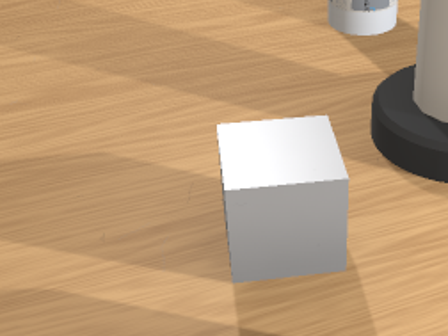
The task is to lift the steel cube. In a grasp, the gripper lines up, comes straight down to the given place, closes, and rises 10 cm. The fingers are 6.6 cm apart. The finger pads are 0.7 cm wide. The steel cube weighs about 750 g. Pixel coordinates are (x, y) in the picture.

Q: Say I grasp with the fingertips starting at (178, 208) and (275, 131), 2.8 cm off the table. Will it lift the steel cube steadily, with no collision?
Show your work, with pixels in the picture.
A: Way in: clear.
The fingers overlap it by 1.8 cm from their tips.
They meet a corner or a slope.
That's too steep for friction to hold.
Answer: No
